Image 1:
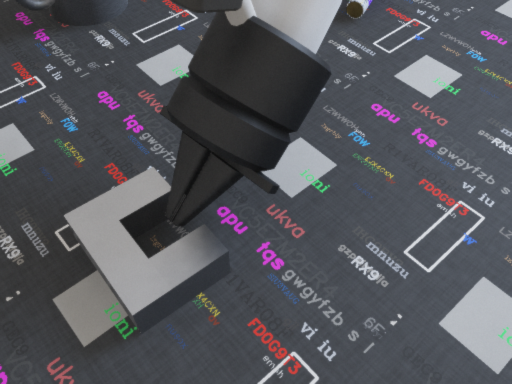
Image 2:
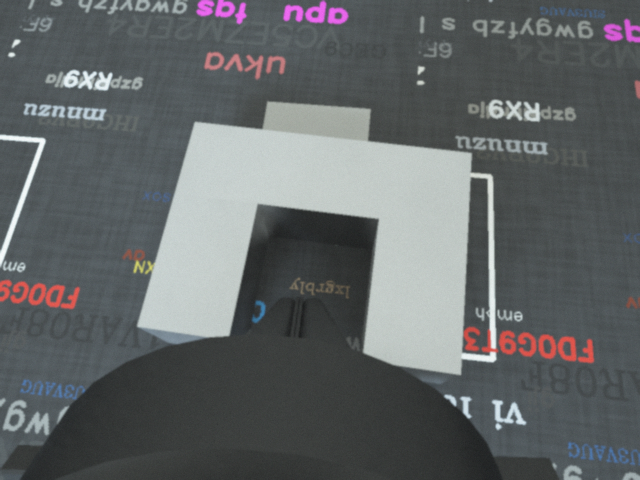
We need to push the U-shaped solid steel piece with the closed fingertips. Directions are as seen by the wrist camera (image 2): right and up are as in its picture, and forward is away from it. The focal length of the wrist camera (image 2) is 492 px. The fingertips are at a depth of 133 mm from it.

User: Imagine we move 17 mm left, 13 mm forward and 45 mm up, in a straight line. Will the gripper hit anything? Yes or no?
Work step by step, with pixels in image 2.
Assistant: Path of the gripper's tip: [300, 309] to [242, 151]
Height above the table: 20 mm to 25 mm
After 18 mm, a finger hits the U-shaped solid steel piece at [242, 274].
Answer: Yes
